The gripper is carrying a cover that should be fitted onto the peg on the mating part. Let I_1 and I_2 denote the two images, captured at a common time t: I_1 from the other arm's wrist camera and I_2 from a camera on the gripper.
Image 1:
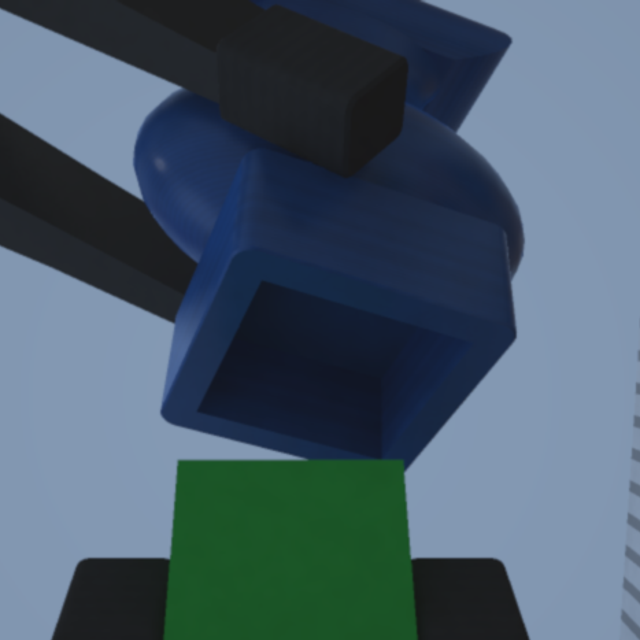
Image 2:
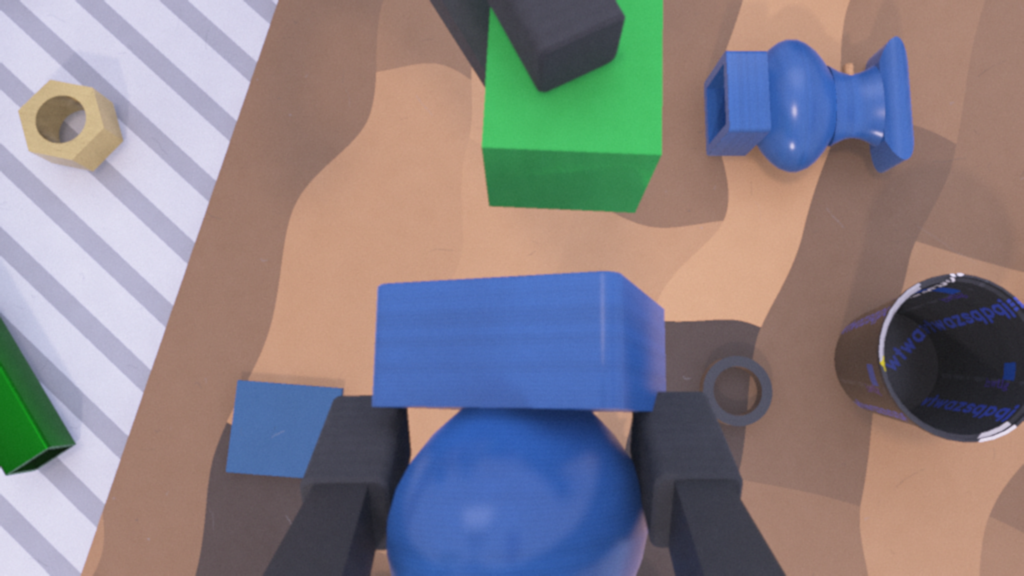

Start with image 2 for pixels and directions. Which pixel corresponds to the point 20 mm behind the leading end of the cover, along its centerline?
(529, 433)

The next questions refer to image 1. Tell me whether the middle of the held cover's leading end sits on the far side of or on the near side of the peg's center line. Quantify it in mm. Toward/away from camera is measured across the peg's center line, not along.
4.2 mm to the near side

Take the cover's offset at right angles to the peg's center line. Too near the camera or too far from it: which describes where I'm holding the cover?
Too near the camera.

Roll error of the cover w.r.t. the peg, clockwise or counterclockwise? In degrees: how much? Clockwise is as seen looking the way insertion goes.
20 degrees counterclockwise

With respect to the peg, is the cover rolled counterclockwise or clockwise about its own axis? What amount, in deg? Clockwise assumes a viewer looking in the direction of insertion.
20 degrees counterclockwise

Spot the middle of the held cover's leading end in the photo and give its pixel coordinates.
(327, 379)

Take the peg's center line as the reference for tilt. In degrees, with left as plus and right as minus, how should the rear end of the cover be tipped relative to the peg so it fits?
+3°

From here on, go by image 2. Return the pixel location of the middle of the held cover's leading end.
(531, 297)

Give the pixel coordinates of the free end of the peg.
(566, 183)

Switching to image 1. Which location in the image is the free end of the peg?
(290, 516)

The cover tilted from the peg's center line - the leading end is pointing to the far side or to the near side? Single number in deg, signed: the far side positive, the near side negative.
-2

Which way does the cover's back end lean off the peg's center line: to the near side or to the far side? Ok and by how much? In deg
2 degrees to the far side

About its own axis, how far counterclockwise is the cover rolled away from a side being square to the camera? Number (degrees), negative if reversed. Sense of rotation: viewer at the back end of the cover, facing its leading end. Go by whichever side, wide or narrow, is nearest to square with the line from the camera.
20

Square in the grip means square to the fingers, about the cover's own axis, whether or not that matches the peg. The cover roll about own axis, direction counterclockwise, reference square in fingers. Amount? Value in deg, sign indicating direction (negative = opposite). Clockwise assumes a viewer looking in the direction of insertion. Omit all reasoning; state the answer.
20

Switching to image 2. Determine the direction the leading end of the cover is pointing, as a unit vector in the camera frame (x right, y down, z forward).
[0.02, -0.98, 0.17]

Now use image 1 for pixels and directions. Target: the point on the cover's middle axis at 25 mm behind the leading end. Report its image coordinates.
(333, 238)

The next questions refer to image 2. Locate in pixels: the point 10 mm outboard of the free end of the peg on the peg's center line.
(563, 248)

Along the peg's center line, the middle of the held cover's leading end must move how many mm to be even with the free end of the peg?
16.6 mm

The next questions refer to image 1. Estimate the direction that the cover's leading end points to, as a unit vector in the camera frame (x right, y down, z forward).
[-0.05, 0.78, -0.62]

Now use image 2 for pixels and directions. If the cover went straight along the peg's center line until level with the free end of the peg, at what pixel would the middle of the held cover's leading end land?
(536, 192)

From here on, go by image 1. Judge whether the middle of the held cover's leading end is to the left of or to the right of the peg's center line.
right

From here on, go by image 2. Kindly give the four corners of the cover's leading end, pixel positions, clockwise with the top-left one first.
(370, 283), (618, 269), (667, 309), (472, 316)

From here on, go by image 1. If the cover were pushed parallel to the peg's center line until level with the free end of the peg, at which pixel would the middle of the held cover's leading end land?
(330, 497)

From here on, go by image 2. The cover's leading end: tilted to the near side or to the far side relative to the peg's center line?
near side
